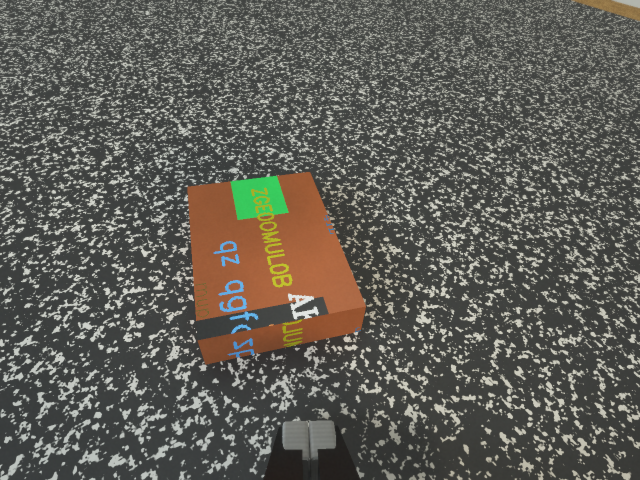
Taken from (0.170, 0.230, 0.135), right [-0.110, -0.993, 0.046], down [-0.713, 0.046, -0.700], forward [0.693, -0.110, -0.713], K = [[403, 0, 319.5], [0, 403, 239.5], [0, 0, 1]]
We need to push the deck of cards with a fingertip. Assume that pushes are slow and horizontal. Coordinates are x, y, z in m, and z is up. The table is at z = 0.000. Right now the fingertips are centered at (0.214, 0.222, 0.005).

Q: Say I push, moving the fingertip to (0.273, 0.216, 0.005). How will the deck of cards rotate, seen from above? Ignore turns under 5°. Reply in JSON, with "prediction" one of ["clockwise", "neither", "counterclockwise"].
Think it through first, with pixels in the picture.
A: The push goes from (308, 431) to (309, 281).
In the picture, it goes mostly up.
The center of mass is at (266, 252). Projected to the push's height, it's at (266, 257).
The push's line passes right of the center of mass.
Pushing up, right of the center of mass, turns it counterclockwise.
Answer: {"prediction": "counterclockwise"}
